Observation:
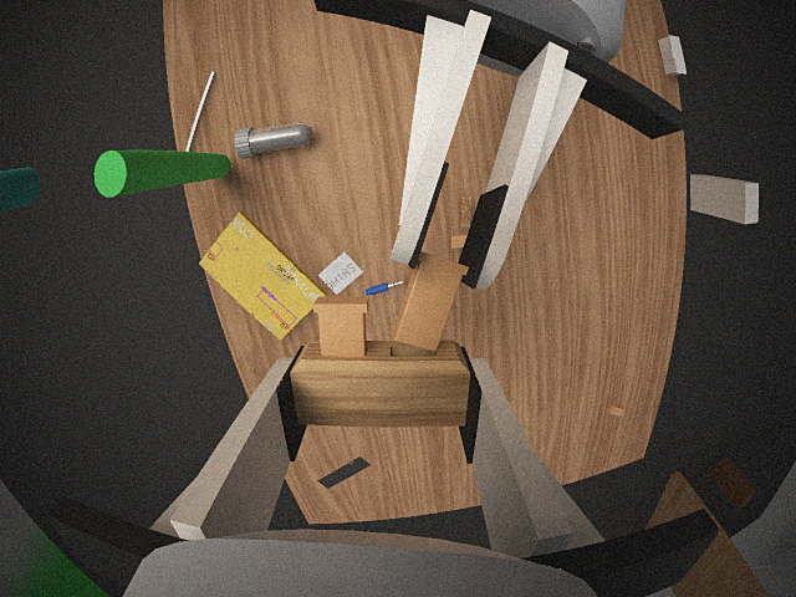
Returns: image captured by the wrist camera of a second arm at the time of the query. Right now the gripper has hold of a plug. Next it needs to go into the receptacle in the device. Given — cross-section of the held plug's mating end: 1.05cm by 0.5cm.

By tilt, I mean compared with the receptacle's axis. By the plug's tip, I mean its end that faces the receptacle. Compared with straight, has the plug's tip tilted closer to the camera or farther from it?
Closer to the camera.

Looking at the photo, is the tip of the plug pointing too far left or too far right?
It's pointing too far left.
